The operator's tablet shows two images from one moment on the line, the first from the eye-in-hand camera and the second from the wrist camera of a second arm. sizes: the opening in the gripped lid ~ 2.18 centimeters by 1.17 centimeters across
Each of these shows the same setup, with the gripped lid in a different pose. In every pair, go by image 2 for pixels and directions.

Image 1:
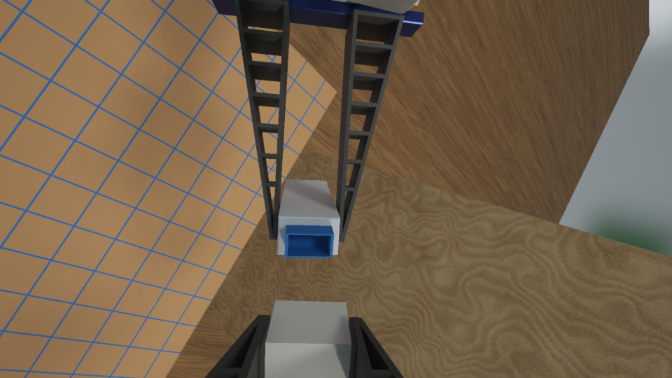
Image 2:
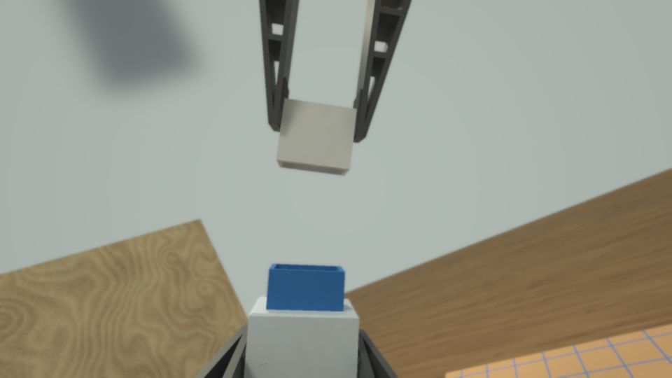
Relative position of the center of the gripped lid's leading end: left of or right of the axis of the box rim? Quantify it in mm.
Left, 0.2 mm
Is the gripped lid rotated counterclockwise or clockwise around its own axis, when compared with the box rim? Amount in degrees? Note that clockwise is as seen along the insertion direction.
0 degrees
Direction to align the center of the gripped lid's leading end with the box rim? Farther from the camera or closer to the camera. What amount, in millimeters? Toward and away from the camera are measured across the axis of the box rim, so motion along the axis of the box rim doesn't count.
Closer, 13.9 mm
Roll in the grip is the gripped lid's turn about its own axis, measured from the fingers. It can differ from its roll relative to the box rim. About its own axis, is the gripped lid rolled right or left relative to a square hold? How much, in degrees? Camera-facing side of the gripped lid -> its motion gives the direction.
0 degrees
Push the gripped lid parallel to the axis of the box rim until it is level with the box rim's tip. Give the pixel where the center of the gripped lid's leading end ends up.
(307, 261)

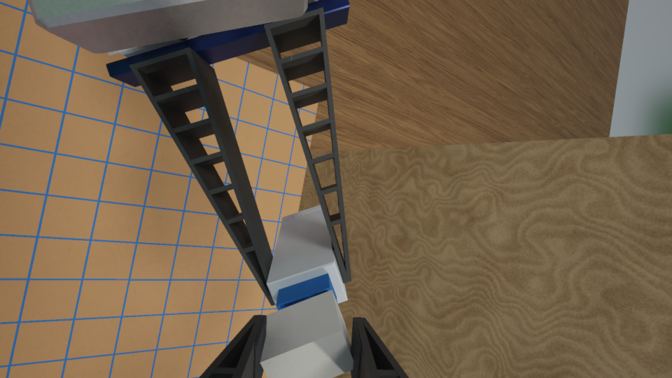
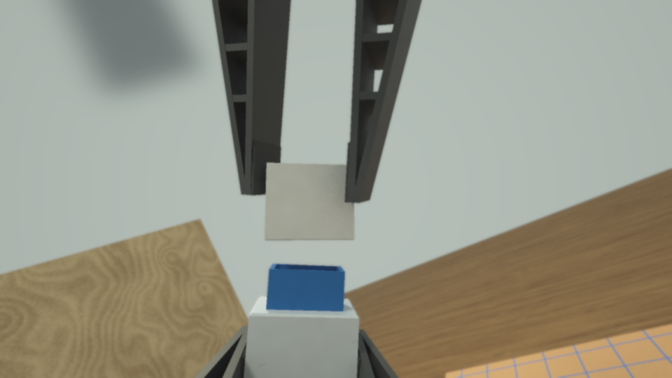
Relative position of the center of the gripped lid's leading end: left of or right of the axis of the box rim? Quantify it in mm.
Right, 0.1 mm
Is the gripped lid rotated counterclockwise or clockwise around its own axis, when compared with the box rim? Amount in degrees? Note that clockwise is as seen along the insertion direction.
Counterclockwise, 1 degree
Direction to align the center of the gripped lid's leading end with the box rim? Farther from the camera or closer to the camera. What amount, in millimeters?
Farther, 1.9 mm
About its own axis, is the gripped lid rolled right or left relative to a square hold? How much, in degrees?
Right, 22 degrees
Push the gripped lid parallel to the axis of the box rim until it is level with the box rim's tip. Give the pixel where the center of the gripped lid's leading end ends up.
(307, 268)

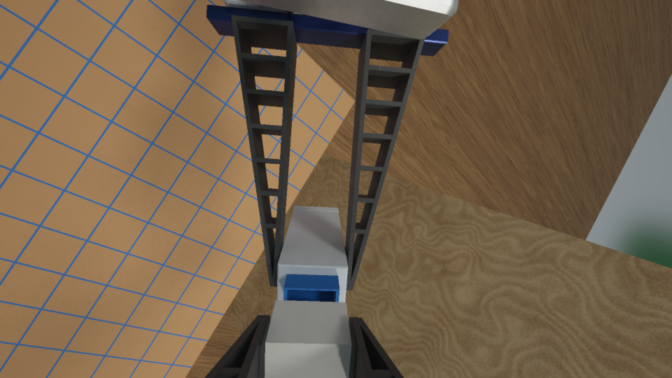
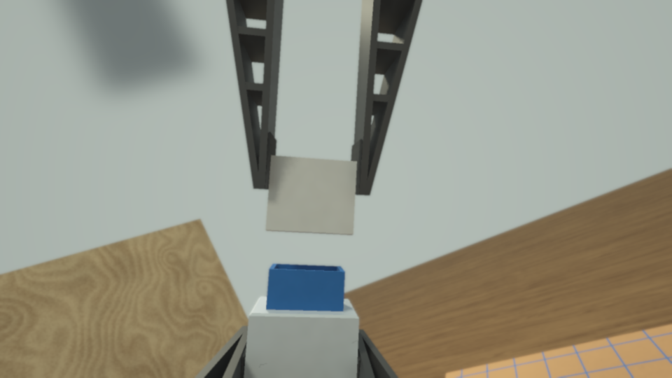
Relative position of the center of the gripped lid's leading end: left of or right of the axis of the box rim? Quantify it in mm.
0.0 mm
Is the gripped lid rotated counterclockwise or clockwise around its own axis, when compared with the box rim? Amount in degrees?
0 degrees
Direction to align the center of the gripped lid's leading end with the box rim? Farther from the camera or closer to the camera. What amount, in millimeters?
0.0 mm
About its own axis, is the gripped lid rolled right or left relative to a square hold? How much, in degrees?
0 degrees
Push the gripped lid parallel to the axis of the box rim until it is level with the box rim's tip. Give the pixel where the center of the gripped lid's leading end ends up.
(307, 267)
